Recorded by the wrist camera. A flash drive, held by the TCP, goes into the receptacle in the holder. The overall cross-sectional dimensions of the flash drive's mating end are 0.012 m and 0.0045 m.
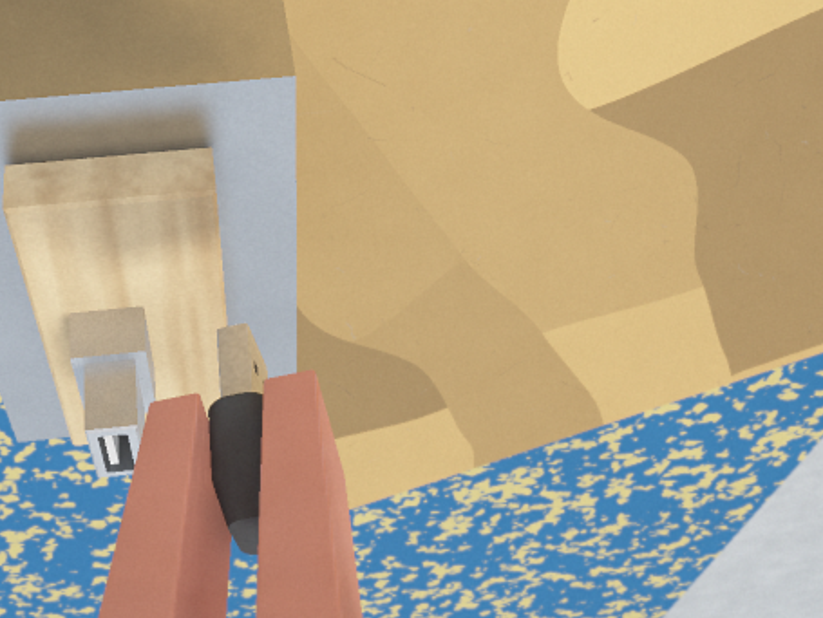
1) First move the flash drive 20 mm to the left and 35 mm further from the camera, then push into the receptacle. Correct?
No. Turn the flash drive 12 degrees clockwise, as seen from its tail end. Then make that move, and push it straight in.
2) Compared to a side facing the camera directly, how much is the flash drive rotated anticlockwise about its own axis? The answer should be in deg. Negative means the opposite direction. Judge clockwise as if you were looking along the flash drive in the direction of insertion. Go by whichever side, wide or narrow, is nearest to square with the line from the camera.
12
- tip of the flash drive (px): x=242, y=347
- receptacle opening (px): x=116, y=453
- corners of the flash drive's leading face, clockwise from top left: x=215, y=327, x=247, y=321, x=267, y=367, x=237, y=373
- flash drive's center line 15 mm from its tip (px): x=249, y=439
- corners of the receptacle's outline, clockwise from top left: x=97, y=437, x=127, y=433, x=135, y=469, x=106, y=473
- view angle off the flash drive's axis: 55 degrees
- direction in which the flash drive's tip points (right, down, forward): [-0.09, -0.75, 0.65]
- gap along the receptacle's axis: 4 mm
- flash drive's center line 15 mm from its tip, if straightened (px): x=252, y=441
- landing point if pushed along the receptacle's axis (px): x=239, y=324
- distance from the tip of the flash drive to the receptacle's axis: 41 mm
